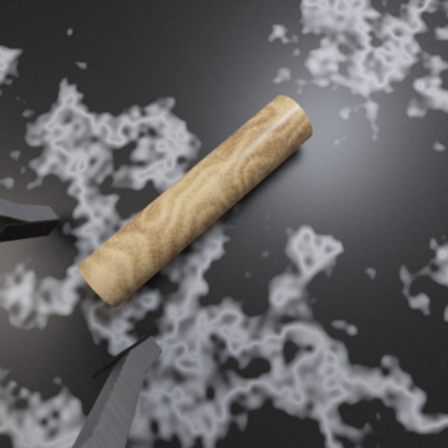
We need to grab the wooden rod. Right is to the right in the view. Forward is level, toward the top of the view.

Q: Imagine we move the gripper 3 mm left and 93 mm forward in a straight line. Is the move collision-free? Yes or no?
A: No
